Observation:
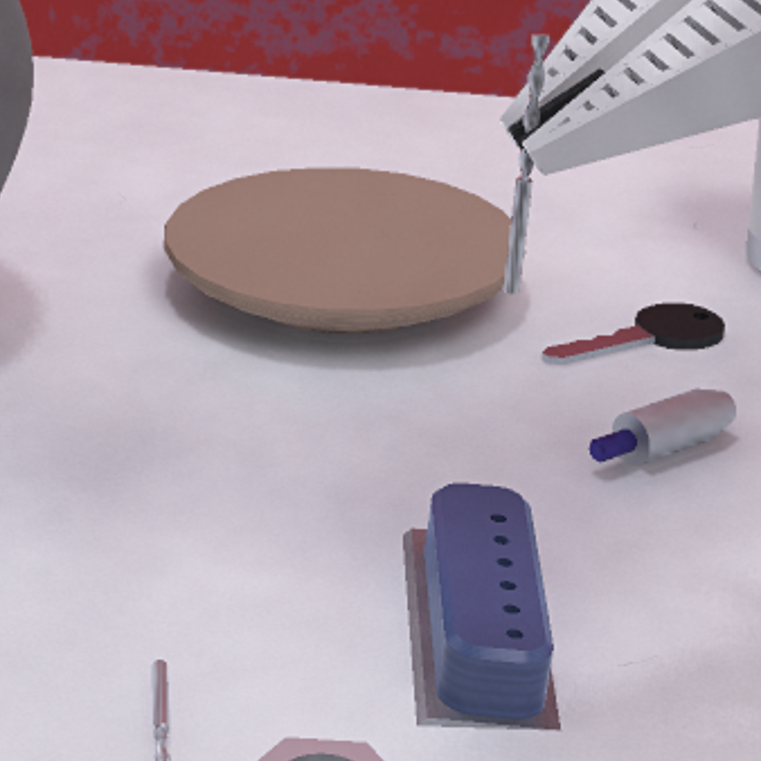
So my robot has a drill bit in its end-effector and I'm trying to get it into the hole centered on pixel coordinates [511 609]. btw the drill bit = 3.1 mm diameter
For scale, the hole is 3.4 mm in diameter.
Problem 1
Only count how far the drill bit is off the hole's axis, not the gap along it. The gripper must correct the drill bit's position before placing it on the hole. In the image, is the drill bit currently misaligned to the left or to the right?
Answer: To the left

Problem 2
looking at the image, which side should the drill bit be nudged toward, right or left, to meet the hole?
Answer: right

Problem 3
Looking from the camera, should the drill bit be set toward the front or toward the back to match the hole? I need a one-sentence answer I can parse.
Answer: It should be set toward the front.

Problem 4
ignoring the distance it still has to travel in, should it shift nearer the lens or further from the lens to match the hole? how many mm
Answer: nearer the lens, 5 mm
